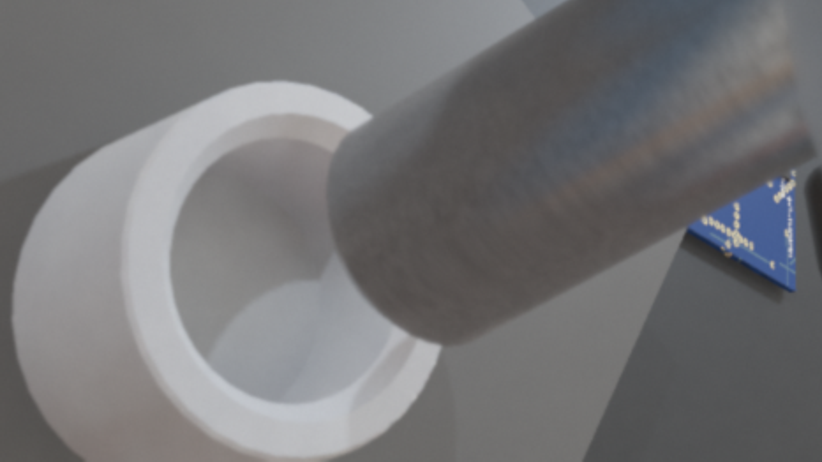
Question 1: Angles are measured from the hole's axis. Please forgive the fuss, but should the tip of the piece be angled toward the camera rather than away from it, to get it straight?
No
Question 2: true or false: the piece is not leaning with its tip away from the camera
true
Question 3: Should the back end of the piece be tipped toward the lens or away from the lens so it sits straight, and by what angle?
Toward the lens, 8°
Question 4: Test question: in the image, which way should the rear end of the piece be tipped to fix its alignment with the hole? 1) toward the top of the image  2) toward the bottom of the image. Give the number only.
2
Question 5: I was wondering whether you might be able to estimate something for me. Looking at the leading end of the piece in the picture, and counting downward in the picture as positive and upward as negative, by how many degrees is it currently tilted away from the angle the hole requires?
+8°
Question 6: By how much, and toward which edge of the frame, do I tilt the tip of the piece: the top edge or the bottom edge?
8° toward the top edge
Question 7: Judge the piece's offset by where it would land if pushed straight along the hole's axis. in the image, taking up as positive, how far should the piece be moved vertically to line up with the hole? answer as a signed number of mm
+1 mm
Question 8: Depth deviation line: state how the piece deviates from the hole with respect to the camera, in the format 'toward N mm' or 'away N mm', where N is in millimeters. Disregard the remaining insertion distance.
toward 4 mm
